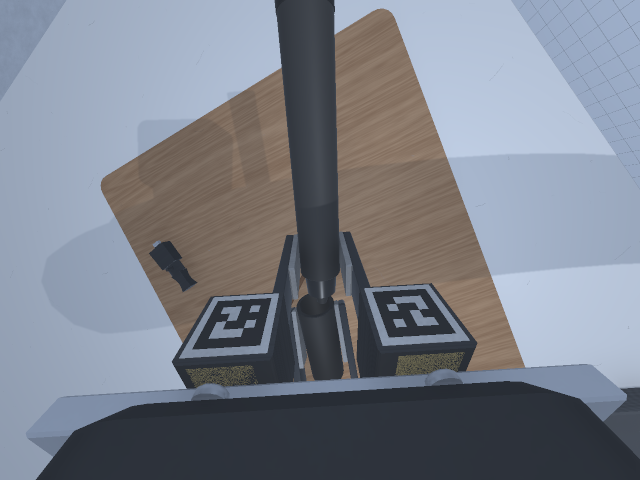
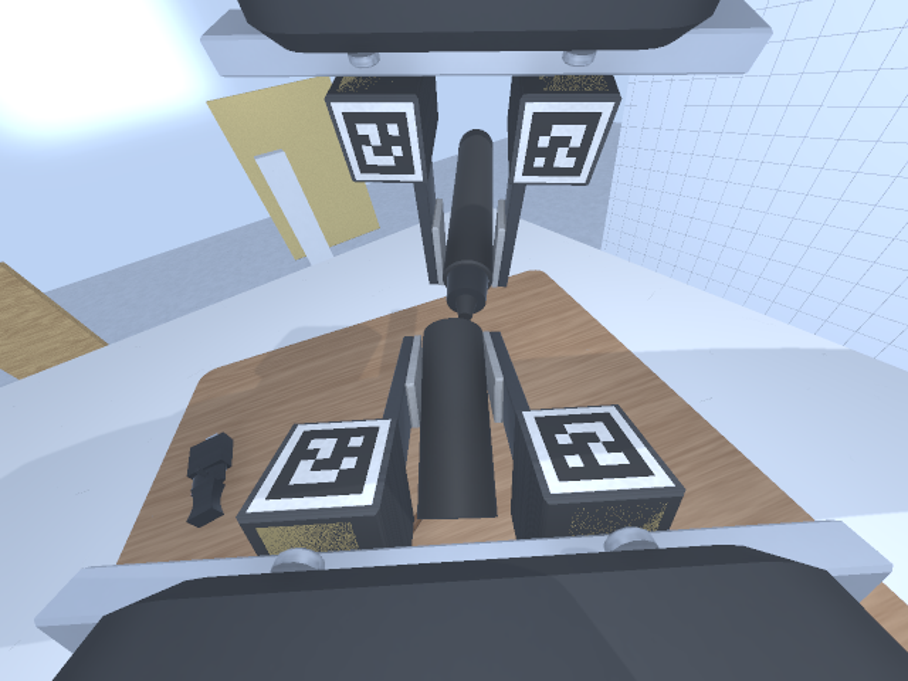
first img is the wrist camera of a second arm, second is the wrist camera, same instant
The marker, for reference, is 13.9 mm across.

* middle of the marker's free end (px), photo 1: (322, 301)
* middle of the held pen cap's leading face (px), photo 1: (315, 303)
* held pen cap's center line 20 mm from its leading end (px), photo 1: (320, 333)
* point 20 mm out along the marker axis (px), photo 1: (324, 334)
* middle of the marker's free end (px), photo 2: (465, 317)
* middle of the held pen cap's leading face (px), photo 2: (453, 334)
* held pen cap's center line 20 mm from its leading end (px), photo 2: (454, 395)
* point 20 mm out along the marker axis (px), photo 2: (461, 375)
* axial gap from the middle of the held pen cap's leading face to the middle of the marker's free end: 0.0039 m
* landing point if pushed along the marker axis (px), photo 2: (453, 324)
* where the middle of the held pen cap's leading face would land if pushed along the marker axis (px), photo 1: (314, 296)

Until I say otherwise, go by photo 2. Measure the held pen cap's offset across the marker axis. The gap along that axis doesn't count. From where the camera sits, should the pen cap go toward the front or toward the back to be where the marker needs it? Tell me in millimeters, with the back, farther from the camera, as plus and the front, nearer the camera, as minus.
-4.0 mm

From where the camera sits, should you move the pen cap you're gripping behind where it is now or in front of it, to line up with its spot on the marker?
In front

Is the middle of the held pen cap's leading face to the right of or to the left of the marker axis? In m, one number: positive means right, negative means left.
-0.0033

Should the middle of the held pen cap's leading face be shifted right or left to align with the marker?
right

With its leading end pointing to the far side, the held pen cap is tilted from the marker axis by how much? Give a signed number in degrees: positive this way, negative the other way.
-3.3

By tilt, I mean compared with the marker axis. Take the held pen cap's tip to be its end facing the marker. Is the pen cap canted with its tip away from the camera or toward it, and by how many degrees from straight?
Tip toward the camera, 3.3°

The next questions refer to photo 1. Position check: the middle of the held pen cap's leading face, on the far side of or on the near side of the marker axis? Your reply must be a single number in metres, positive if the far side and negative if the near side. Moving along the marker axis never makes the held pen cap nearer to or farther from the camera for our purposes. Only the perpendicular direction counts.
+0.0038

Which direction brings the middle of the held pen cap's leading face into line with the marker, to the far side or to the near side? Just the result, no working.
near side

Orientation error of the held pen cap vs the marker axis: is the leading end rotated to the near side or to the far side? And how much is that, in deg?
3.5° to the near side

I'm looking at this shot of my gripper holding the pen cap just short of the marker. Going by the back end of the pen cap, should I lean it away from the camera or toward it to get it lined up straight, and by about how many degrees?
Toward the camera, 3.5°
